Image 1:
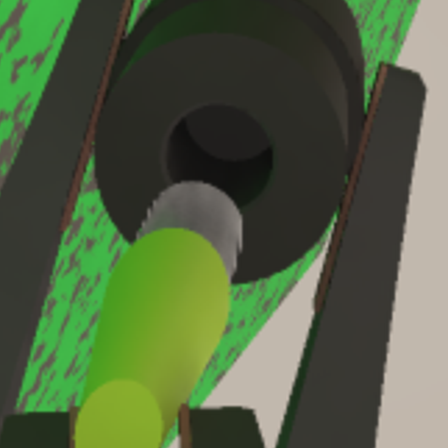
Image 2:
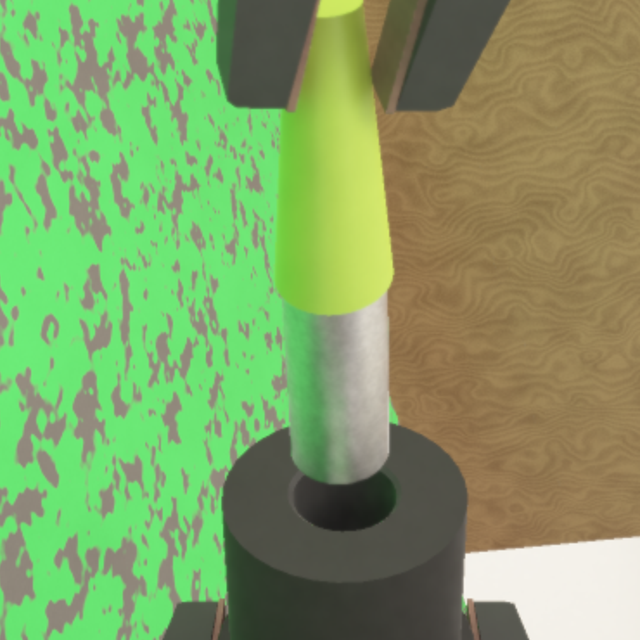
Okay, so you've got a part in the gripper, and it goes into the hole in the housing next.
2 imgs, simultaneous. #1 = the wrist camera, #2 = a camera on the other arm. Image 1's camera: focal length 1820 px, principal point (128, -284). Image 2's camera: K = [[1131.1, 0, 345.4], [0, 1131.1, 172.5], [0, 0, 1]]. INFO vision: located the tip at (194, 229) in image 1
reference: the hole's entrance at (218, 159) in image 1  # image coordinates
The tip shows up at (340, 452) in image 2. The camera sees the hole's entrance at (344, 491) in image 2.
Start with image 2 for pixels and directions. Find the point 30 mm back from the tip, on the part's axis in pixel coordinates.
(327, 109)
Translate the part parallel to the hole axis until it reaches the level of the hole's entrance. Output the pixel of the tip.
(341, 523)
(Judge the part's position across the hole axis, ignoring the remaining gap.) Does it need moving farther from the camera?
Yes.
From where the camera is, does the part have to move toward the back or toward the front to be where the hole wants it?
back
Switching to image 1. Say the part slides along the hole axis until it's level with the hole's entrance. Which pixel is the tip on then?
(202, 203)
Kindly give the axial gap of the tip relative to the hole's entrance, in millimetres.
7 mm
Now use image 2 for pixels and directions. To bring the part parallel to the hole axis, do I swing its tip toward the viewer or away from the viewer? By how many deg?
Toward, 2°
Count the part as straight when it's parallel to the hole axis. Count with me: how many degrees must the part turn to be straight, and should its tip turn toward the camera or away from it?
2 degrees, toward the camera.
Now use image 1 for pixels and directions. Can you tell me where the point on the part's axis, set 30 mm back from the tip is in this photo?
(137, 380)
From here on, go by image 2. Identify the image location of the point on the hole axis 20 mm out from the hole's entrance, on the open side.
(343, 290)
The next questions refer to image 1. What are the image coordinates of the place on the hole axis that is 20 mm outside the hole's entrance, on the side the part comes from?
(197, 229)
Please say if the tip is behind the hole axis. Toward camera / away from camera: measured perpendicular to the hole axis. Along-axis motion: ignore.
Yes
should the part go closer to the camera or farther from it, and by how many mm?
closer to the camera, 4 mm
